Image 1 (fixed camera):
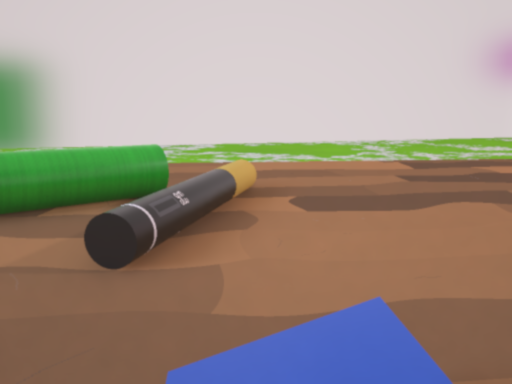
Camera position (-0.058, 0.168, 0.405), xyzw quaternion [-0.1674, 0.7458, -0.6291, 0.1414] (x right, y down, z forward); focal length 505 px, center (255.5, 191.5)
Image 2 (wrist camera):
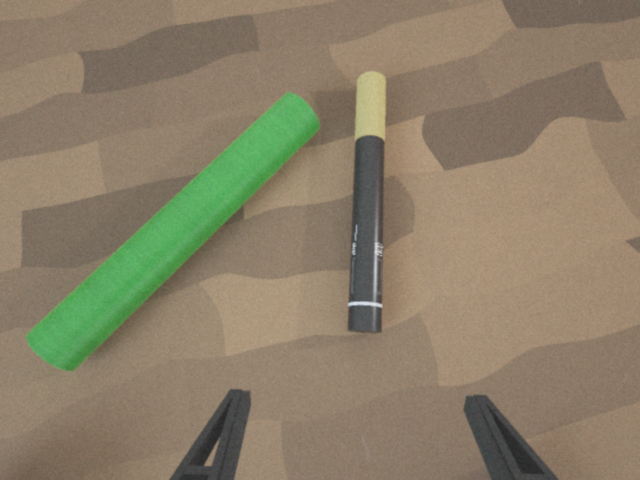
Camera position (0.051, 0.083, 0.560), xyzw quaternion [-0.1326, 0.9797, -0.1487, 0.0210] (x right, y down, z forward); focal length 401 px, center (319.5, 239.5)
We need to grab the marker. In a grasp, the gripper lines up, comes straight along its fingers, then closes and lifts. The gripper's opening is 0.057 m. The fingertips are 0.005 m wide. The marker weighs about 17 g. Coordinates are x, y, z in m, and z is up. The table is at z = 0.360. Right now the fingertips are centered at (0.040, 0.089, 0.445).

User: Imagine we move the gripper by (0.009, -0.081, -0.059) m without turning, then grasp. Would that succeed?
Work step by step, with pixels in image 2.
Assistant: Open fingertips: (308, 203) and (430, 205)
Their height above the table: 0.025 m
Way in: clear.
Between the pads: nothing. They close 0.010 m short of it.
Answer: No.

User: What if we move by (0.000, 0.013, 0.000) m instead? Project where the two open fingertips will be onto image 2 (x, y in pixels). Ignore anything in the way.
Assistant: (234, 450) and (455, 455)

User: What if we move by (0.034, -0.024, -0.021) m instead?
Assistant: (187, 290) and (354, 293)
